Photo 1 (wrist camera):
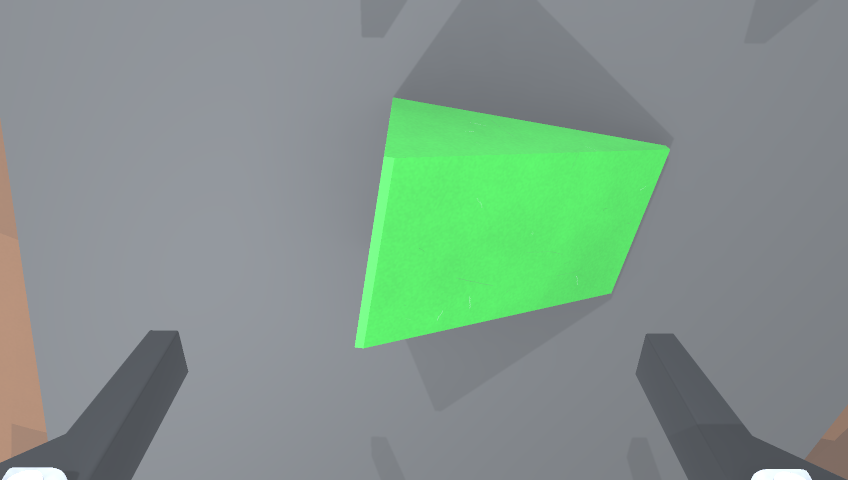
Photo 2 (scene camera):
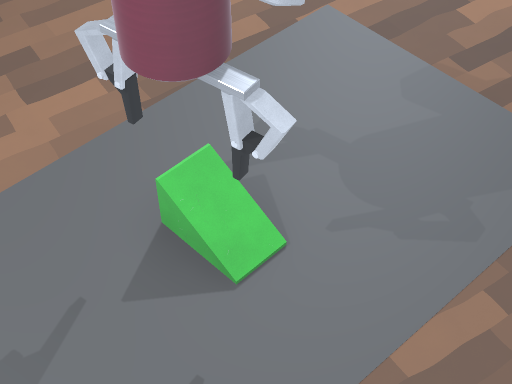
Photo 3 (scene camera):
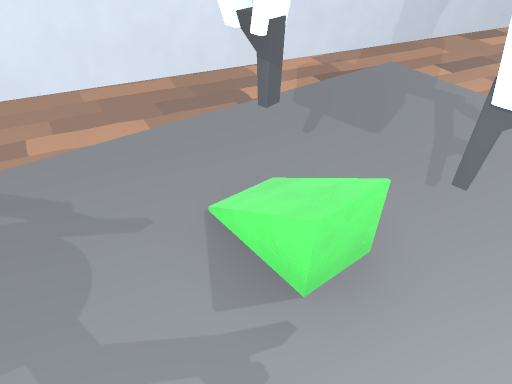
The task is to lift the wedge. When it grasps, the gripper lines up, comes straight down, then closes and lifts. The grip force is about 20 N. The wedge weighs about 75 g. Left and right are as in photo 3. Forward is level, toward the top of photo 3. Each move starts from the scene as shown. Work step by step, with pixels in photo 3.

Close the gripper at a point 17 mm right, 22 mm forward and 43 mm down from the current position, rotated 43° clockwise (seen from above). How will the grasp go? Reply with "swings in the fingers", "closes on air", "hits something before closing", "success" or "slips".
Open fingertips: [341, 150] and [392, 250]
Their height above the table: 24 mm
Way in: clear.
The fingers overlap it by 20 mm from their tips.
They meet a corner or a slope.
That's too steep for friction to hold.
Answer: slips

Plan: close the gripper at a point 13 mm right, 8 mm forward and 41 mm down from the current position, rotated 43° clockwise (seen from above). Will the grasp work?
Open fingertips: [338, 160] and [391, 271]
Their height above the table: 26 mm
Way in: clear.
The fingers overlap it by 18 mm from their tips.
They meet a corner or a slope.
That's too steep for friction to hold.
Answer: No.
